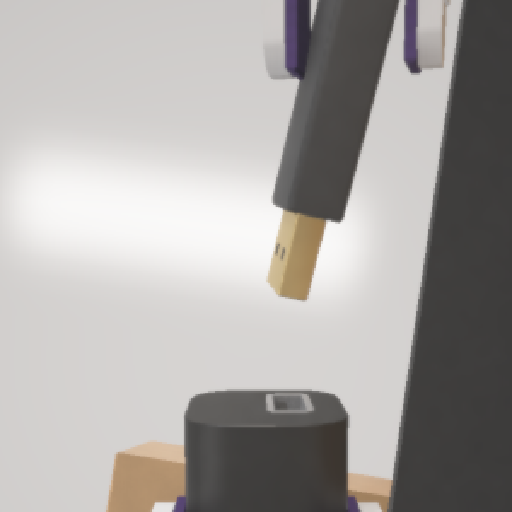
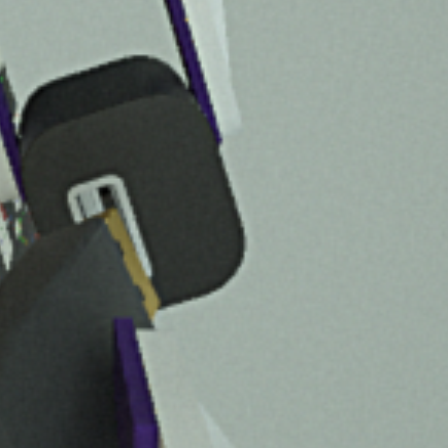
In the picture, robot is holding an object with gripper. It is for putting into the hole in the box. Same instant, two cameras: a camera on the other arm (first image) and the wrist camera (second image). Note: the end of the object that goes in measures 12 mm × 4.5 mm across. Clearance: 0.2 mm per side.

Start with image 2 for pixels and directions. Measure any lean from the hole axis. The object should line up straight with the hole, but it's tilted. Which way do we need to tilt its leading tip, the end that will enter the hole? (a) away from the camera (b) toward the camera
b

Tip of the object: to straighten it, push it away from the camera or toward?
Toward

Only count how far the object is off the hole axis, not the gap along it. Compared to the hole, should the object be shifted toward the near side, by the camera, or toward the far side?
Toward the far side, 2.5 mm.

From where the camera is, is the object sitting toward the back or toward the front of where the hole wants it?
front

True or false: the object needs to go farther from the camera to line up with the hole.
True

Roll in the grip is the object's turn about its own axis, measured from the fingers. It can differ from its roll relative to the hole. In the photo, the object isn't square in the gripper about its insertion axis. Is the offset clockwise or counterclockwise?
Counterclockwise

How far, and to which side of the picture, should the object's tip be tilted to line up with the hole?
13.8° to the left

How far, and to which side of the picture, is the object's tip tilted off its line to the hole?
13.8° to the right

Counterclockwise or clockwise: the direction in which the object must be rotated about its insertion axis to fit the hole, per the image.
clockwise

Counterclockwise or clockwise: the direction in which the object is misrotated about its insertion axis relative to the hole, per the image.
counterclockwise

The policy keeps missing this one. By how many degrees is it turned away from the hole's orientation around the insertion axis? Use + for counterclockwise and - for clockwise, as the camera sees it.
7.5°
